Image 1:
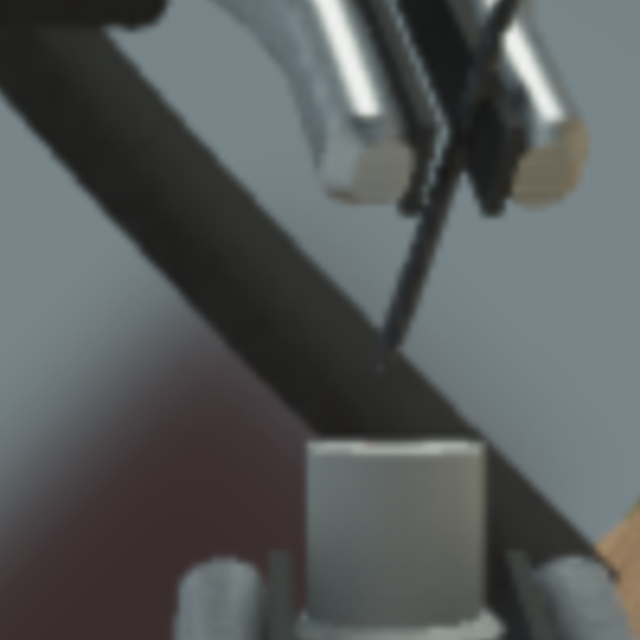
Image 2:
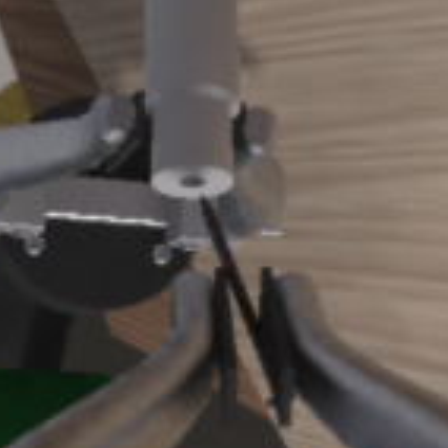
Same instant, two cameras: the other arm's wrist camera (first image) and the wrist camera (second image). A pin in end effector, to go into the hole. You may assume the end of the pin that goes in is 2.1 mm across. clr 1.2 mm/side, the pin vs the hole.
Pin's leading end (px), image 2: (200, 193)

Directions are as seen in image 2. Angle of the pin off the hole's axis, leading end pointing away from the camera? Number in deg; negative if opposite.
0
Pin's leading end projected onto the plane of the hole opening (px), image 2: (200, 162)
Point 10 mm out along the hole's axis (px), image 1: (395, 311)

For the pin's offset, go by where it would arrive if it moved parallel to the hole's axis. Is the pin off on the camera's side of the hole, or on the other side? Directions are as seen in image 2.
the camera's side
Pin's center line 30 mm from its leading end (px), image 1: (501, 16)
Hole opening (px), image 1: (395, 446)

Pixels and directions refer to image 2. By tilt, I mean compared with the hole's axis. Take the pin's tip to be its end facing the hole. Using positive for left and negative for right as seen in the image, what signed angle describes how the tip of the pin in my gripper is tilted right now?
20°

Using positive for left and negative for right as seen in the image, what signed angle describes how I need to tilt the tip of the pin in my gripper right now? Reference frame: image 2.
-20°
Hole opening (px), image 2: (192, 182)
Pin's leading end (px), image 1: (380, 372)
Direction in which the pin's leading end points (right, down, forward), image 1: [-0.32, 0.95, 0.02]
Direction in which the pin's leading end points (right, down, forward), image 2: [-0.33, -0.89, 0.31]
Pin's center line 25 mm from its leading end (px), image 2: (259, 342)
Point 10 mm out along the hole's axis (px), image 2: (192, 240)
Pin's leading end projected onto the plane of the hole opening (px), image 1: (380, 439)
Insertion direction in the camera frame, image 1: [0.01, 0.99, 0.10]

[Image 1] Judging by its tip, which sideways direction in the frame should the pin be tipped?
Right
